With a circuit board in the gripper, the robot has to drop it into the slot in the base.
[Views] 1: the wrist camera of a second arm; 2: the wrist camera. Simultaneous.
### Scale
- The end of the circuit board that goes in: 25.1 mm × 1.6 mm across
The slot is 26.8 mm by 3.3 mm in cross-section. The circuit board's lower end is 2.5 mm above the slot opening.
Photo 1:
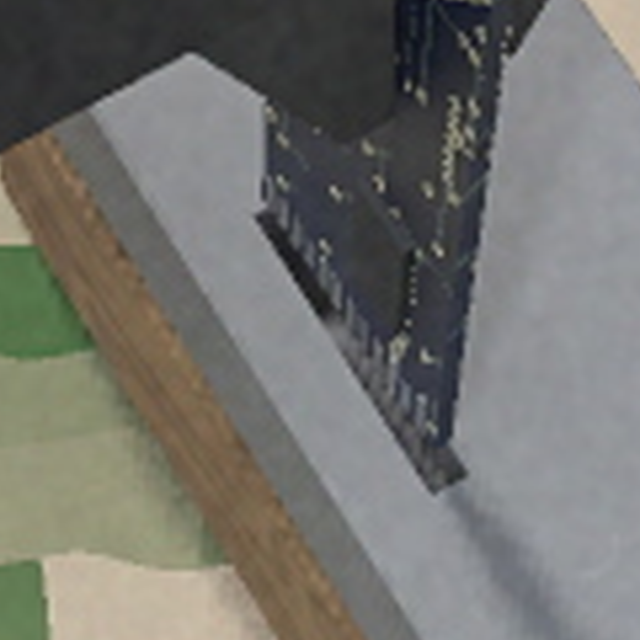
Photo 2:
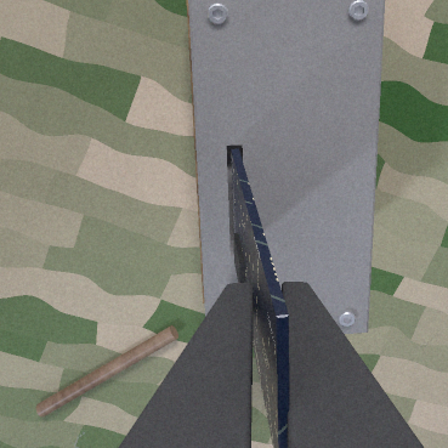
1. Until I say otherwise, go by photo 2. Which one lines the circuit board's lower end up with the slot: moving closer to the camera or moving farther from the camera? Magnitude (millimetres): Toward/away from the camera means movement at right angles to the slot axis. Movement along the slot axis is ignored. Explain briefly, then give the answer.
Photo 2: leading end at (236, 204), slot at (236, 202)
Photo 1: leading end at (354, 319), slot at (359, 342)
Let g be the gap along the axis, d the offset away from photo 2's camera, and s the offset to the right in photo 2
s ≈ 0.1 mm
In photo 2 it looks 0.5 mm out along the axis: 0.49 g + 0.87 d = 0.5
In photo 1 it looks 1.7 mm out along the axis: 0.44 g - 0.75 d + 0.5 s = 1.7
Solving: g = 2.4 mm, d = -0.8 mm
So: 0.8 mm farther

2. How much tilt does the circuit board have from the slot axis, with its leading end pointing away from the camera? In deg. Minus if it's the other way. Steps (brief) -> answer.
Leading end at (236, 204)
50 mm back along its center line: (274, 358)
If it were straight, that would be at (248, 380)
The difference has a component of 17.9 px closer to the camera
At about 5.57 px/mm, that's 17.9 / 5.57 = 3.2 mm
Its back end leans asin(3.2 / 50) = 4° that way, so its leading end points farther from the camera
So: 4

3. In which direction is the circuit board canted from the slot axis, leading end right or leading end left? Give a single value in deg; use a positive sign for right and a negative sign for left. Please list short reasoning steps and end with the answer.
Leading end at (236, 204)
50 mm back along its center line: (274, 358)
If it were straight, that would be at (248, 380)
The difference has a component of 26.9 px right
At about 7.07 px/mm, that's 26.9 / 7.07 = 3.8 mm
Its back end leans asin(3.8 / 50) = 4° that way, so its leading end points left
So: -4
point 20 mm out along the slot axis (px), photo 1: (363, 216)
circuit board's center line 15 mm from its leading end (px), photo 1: (364, 206)
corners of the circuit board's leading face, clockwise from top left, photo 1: (261, 199), (280, 191), (451, 443), (432, 452)
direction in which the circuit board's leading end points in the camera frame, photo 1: [-0.04, 0.47, 0.88]
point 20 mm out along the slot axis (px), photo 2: (239, 255)
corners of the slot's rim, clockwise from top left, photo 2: (226, 145), (242, 144), (245, 254), (230, 255)
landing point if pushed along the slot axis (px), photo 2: (236, 198)
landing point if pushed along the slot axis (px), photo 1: (354, 333)

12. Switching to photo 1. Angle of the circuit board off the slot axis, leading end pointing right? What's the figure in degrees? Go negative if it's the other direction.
-2
